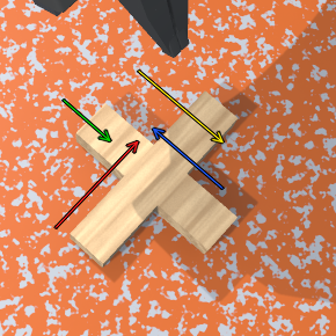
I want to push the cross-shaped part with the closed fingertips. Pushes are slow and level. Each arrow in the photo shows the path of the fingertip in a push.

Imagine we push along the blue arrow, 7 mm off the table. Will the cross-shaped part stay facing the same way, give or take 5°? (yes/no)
no
